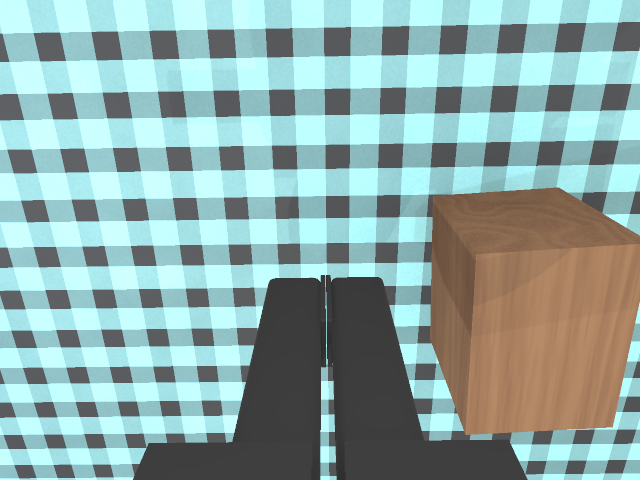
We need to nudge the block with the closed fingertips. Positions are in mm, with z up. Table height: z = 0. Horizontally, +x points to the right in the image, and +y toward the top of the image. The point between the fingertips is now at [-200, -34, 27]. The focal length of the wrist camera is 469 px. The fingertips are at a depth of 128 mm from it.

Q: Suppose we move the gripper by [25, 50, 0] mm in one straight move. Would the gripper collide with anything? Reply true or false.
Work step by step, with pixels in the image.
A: Path of the gripper's tip: [325, 295] to [434, 105]
Height above the table: 27 mm to 27 mm
Nothing is in the way.
Answer: false

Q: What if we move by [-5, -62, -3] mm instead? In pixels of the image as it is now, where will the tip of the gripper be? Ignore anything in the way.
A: [308, 456]

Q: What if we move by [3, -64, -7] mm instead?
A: [333, 450]
